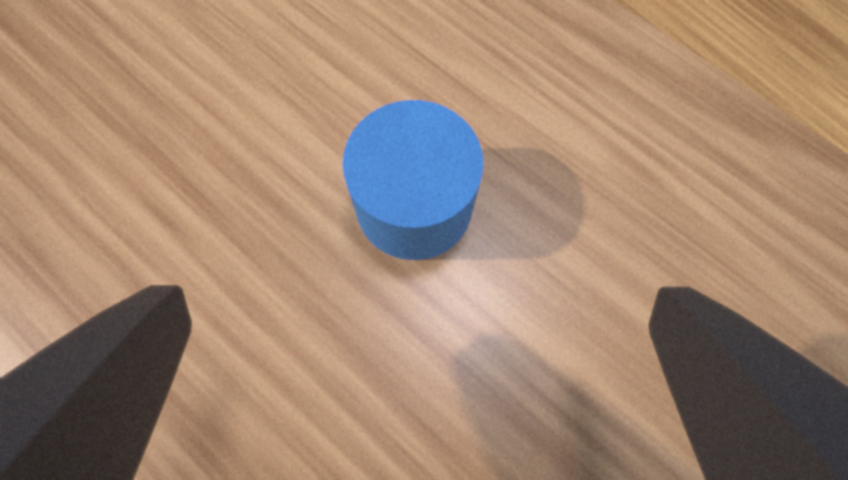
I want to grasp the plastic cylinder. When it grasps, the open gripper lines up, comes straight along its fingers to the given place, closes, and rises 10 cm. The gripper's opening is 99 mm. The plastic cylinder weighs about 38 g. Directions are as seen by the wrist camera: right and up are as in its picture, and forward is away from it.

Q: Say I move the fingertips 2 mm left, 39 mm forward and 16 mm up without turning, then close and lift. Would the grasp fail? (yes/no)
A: yes
